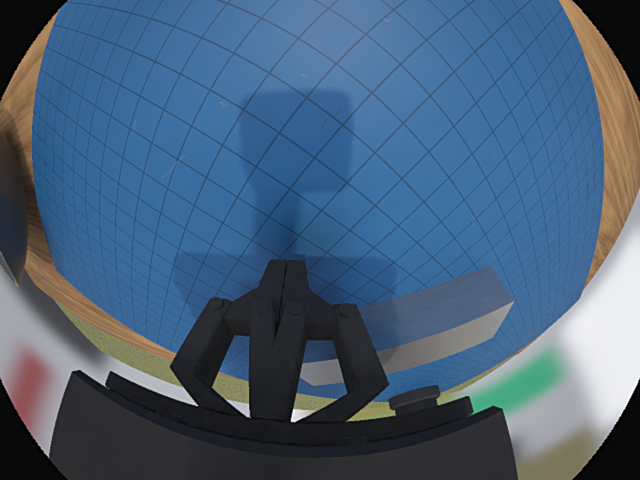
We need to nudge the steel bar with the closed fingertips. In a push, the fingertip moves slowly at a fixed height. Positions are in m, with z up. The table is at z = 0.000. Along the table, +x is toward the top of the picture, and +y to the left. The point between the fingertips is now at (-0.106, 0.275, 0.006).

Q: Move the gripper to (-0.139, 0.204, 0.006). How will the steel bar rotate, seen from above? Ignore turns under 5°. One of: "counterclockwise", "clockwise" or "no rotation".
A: clockwise

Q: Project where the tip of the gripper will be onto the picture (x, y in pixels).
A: (425, 308)

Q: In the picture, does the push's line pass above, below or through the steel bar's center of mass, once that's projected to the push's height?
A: Above it

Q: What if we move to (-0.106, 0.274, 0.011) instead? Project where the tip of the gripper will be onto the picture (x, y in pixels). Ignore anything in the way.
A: (288, 279)

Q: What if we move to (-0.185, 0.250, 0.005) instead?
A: (337, 350)

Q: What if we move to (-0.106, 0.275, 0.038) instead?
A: (279, 341)
